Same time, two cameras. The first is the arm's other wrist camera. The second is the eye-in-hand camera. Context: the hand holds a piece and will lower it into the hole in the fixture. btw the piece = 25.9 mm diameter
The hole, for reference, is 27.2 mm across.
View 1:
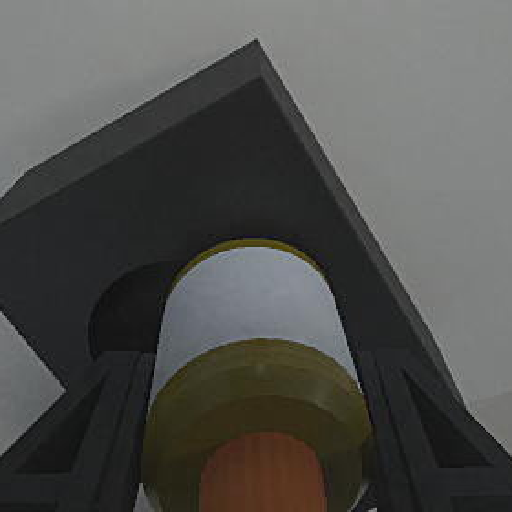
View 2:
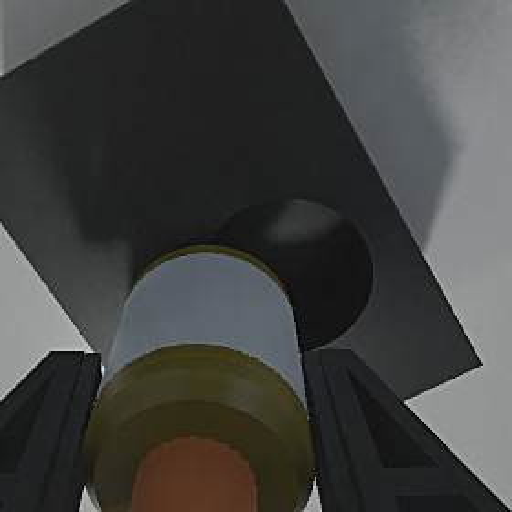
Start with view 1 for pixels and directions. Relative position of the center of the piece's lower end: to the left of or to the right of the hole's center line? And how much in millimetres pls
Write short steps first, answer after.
Leading end at (249, 306), hole at (174, 337)
Gap along the axis ≈ 0.5 mm
Pushed straight in, it lands at (249, 304)
Its miss has a component of 71.7 px right
Scale that way ≈ 6.35 px/mm
Offset = 71.7 / 6.35 = 11.3 mm
So: 11.3 mm right
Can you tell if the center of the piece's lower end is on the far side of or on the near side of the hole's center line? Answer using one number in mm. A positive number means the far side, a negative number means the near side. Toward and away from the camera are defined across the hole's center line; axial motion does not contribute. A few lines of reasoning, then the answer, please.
View 1: leading end at (249, 306), hole at (174, 337)
View 2: leading end at (209, 313), hole at (285, 279)
Let g be the gap along the axis, d the offset away from view 1's camera, and s the offset to the right in view 1
s ≈ 11.3 mm
In view 1 it looks -5.7 mm out along the axis: 0.63 g + 0.78 d - 0.07 s = -5.7
In view 2 it looks 2.9 mm out along the axis: 0.55 g - 0.8 d - 0.24 s = 2.9
Solving: g = 0.5 mm, d = -6.7 mm
So: -6.7
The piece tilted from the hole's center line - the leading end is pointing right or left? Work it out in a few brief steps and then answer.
Leading end at (249, 306)
30 mm back along its center line: (261, 487)
If it were straight, that would be at (252, 487)
The difference has a component of 9.8 px right
At about 9.47 px/mm, that's 9.8 / 9.47 = 1.0 mm
Its rear end leans asin(1.0 / 30) = 2° that way, so its leading end points left
So: left
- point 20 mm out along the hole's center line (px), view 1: (155, 448)
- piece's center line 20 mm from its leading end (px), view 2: (201, 416)
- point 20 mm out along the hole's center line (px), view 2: (304, 375)
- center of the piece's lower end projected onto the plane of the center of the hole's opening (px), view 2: (209, 311)
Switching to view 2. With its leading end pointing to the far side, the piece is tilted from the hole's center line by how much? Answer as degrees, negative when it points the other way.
0
